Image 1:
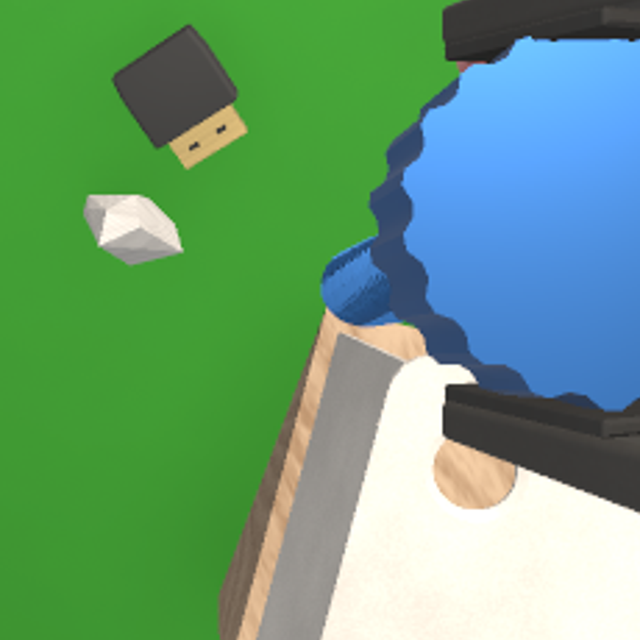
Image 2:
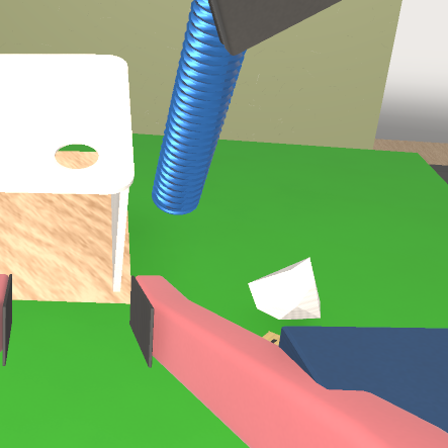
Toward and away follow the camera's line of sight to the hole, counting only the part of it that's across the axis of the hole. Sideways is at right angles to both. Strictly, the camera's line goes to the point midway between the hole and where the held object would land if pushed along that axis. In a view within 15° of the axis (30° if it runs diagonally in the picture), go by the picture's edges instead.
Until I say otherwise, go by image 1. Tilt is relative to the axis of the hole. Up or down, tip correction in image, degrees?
Up 7°

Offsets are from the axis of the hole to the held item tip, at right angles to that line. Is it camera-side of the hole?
Yes.

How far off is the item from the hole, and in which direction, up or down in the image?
22.7 mm up

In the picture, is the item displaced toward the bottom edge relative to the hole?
No

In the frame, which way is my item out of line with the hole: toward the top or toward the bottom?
top

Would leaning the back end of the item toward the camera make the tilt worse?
Yes

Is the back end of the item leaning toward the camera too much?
Yes
